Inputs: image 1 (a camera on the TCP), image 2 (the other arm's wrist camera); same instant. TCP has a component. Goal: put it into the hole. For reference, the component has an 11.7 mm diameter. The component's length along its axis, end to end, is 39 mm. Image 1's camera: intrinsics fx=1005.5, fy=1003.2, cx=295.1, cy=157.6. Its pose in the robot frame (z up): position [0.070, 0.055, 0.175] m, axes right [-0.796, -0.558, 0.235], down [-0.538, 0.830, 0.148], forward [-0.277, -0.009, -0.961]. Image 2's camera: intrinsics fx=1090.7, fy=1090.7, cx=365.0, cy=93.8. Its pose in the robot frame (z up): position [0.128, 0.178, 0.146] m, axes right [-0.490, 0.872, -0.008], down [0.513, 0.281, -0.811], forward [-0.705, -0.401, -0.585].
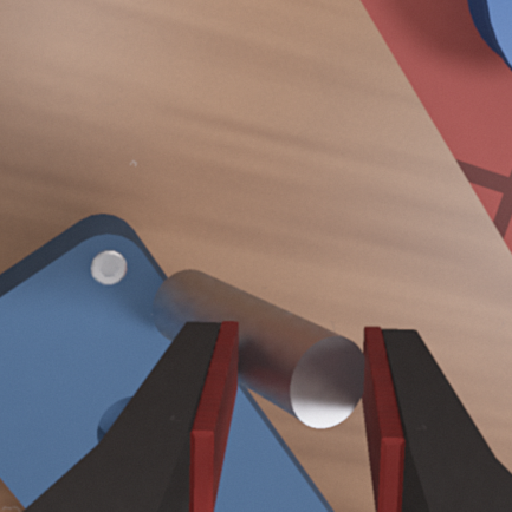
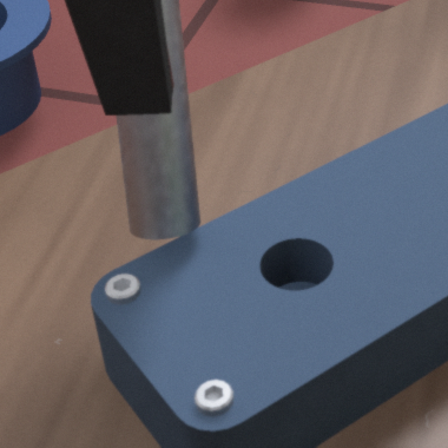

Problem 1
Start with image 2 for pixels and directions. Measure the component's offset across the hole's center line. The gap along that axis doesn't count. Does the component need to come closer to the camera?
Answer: Yes.
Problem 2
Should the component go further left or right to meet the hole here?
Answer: right
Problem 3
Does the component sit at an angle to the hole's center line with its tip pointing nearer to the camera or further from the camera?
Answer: nearer
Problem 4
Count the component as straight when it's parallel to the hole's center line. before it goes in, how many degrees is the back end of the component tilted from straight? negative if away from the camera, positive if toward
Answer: -19°
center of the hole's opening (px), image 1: [134, 431]
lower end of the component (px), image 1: [186, 305]
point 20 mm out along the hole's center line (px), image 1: [146, 489]
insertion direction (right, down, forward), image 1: [-0.23, -0.15, 0.96]
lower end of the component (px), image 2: [165, 225]
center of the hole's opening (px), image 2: [296, 263]
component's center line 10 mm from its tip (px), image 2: [159, 168]
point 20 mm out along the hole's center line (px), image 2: [290, 169]
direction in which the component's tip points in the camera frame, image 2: [0.05, 0.96, 0.28]
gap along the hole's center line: 3.0 mm
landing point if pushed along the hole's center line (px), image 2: [167, 238]
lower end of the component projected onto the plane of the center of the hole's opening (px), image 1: [183, 300]
